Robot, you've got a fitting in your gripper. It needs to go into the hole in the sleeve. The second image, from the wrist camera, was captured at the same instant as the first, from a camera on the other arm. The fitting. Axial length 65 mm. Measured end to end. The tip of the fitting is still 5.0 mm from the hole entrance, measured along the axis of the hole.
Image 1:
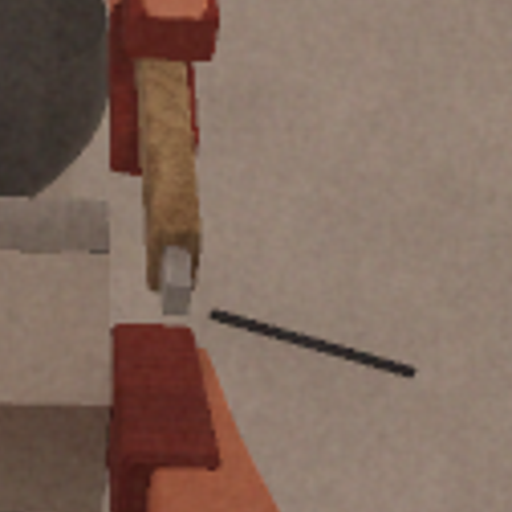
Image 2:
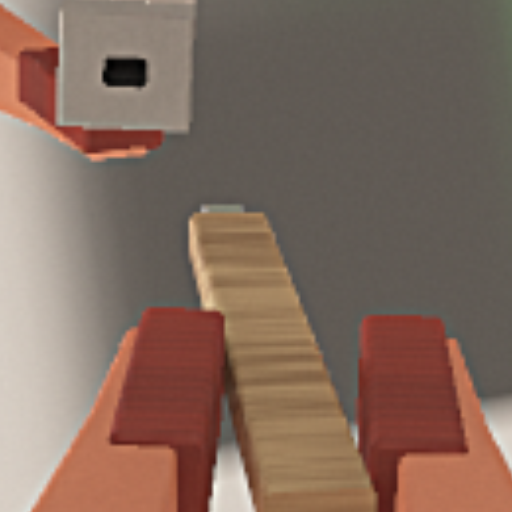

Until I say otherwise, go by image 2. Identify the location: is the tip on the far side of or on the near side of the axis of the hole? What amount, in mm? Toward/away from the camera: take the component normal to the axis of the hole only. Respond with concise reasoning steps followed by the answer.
Image 2: tip at [222, 216], hole at [125, 72]
Image 1: tip at [177, 300], hole at [32, 252]
Let g be the gap along the axis, d the offset away from image 2's camera, and s the offset to the right in image 2
s ≈ 11.8 mm
In image 2 it looks 13.5 mm out along the axis: 0.25 g + 0.96 d - 0.13 s = 13.5
In image 1 it looks -4.4 mm out along the axis: 0.71 g + 0.02 d - 0.7 s = -4.4
Solving: g = 5.0 mm, d = 14.3 mm
=> Far side, 14.3 mm
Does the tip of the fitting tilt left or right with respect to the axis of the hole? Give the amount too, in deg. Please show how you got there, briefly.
Tip at [222, 216]
50 mm back along its center line: [288, 423]
If it were straight, that would be at [226, 421]
The difference has a component of 61.9 px right
At about 12.25 px/mm, that's 61.9 / 12.25 = 5.1 mm
Its tail end leans asin(5.1 / 50) = 6° that way, so its tip points left
=> Left, 6°
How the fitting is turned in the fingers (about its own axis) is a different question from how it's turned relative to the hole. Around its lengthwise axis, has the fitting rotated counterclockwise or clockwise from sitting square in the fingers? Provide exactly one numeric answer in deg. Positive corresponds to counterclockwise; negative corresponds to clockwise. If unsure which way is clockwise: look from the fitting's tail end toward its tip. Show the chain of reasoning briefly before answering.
Across its tip, its midline runs from [203, 216] to [240, 216]
Square in the fingers, that would run from [203, 216] to [240, 215]
So it's rolled about 1° clockwise
=> -1
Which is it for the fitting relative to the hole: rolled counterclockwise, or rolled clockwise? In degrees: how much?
Counterclockwise, 1°
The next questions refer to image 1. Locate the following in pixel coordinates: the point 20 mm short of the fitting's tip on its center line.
[168, 179]
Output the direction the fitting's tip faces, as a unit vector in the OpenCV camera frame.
[-0.02, 0.60, -0.80]
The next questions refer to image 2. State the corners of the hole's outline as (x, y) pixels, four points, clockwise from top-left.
[103, 56], [147, 58], [146, 88], [102, 85]
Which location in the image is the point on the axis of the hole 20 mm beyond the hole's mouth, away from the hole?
[115, 122]
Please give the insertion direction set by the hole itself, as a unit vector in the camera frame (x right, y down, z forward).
[-0.09, -0.30, 0.95]
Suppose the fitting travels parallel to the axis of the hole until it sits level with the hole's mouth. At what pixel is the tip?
[221, 201]
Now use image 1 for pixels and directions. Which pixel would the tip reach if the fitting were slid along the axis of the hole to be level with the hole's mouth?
[179, 338]
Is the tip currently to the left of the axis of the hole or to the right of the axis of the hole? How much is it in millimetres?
Right, 13.9 mm
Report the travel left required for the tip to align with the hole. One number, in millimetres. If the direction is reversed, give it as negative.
13.9
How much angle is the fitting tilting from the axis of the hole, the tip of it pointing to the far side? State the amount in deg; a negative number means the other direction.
-6
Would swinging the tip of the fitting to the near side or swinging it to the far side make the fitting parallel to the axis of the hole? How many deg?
Far side, 6°
